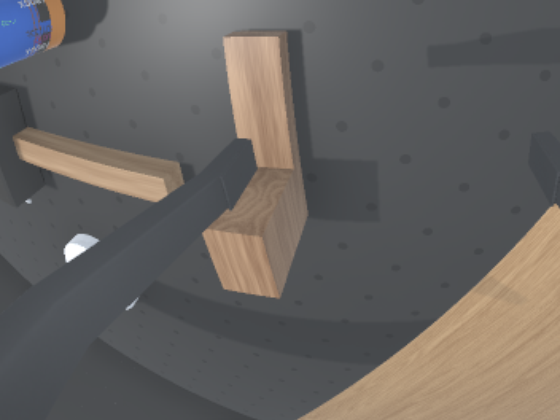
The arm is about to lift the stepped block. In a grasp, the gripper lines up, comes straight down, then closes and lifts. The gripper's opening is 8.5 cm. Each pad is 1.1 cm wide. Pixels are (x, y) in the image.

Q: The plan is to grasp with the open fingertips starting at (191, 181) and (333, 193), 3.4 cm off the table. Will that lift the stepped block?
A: Yes
